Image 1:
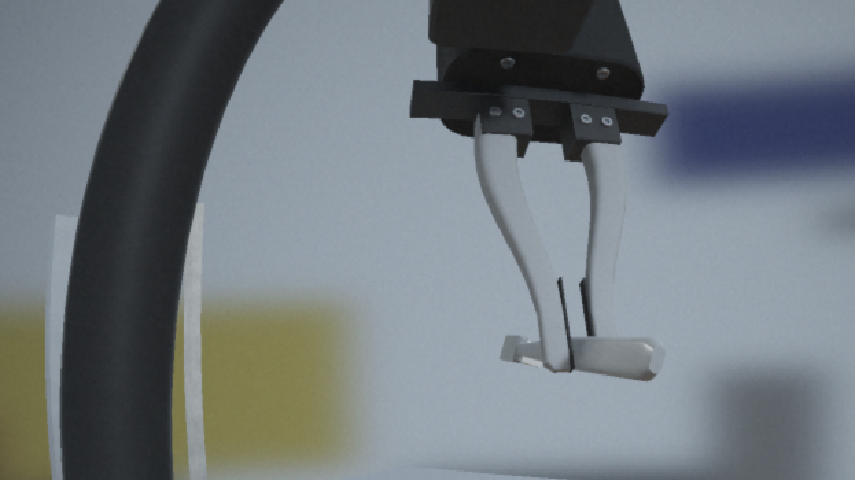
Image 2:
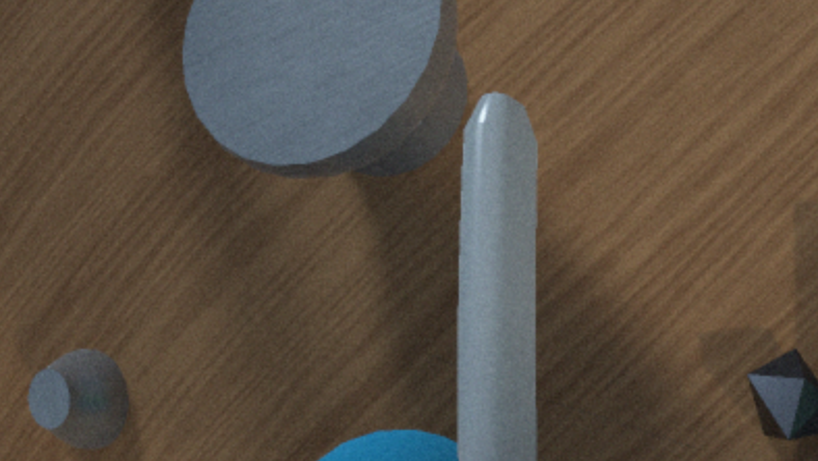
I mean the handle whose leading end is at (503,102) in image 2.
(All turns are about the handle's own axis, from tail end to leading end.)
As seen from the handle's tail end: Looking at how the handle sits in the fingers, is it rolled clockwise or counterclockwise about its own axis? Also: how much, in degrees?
17° counterclockwise
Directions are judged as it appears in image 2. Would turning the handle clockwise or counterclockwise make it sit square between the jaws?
clockwise
